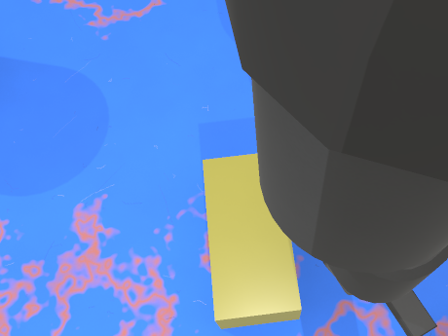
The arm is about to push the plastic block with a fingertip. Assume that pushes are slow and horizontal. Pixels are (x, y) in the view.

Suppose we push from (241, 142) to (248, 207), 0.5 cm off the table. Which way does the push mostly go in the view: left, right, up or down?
down

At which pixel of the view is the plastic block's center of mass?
(250, 238)

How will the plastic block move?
It slides along with almost no turn.
